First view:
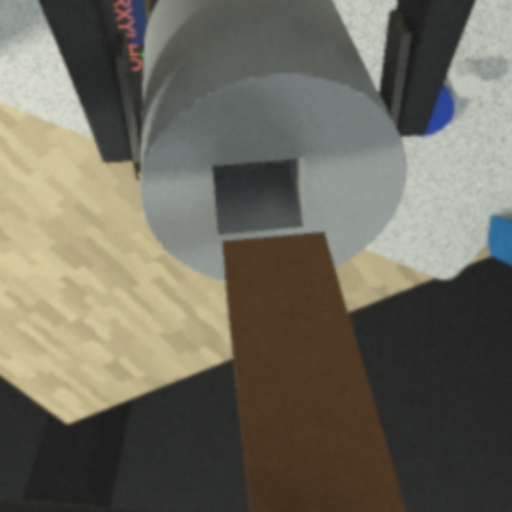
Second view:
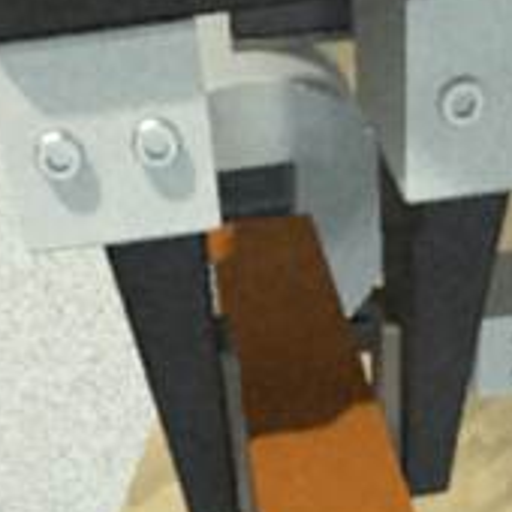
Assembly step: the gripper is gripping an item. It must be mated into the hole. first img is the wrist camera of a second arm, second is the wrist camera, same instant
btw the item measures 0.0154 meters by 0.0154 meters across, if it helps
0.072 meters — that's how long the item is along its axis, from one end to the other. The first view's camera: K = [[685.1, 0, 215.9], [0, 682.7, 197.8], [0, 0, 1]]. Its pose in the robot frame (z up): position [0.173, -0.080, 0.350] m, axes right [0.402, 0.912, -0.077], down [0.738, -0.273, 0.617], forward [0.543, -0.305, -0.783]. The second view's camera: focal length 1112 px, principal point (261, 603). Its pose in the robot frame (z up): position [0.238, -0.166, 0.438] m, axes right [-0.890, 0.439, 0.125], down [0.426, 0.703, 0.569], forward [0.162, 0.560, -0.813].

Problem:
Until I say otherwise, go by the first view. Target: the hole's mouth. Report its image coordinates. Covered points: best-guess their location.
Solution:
(259, 197)
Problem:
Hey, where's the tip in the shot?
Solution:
(273, 272)
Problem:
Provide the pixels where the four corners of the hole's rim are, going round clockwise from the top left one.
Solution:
(212, 165), (305, 157), (303, 227), (217, 234)
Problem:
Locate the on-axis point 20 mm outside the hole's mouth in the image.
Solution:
(275, 278)
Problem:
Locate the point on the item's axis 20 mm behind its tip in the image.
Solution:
(294, 378)
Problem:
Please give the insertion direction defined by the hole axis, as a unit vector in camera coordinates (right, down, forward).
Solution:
[-0.07, -0.63, 0.78]
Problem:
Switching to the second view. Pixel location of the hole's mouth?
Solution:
(250, 215)
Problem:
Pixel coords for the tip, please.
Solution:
(263, 267)
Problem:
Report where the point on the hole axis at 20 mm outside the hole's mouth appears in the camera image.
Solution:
(265, 272)
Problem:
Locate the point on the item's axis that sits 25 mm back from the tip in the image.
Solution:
(285, 353)
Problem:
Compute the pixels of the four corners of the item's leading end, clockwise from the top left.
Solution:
(206, 226), (310, 212), (315, 306), (218, 320)
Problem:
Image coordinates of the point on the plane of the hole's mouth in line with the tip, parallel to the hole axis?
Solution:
(249, 215)
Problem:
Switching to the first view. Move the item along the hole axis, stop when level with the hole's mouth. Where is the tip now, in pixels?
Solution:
(260, 198)
